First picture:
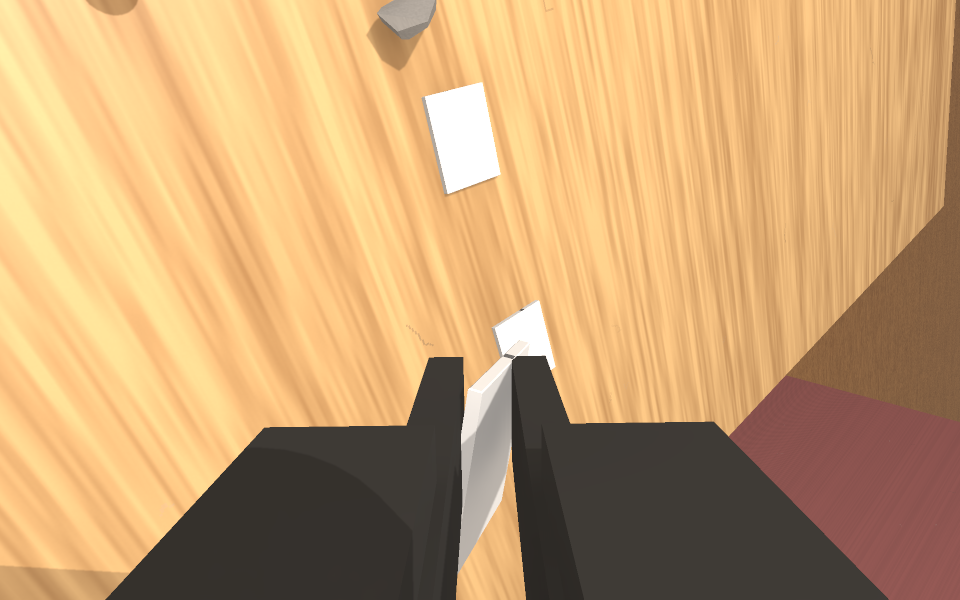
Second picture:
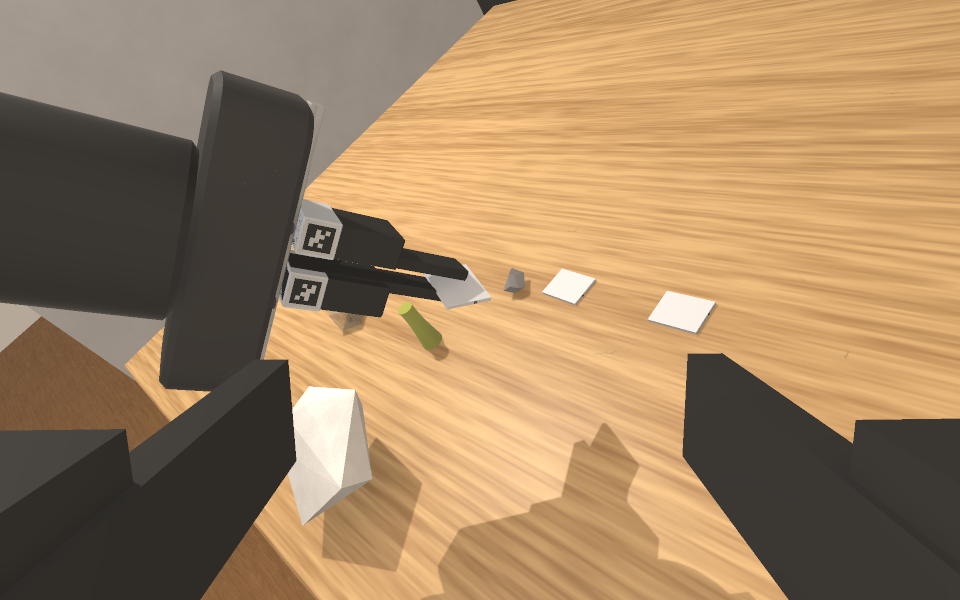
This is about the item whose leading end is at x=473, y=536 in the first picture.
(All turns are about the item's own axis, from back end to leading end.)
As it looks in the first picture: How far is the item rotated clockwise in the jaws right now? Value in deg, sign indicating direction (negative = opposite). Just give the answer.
+20.1

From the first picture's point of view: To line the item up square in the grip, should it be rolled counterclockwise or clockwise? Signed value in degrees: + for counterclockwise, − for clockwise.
+20.1

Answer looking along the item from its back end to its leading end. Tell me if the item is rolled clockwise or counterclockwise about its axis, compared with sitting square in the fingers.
Clockwise
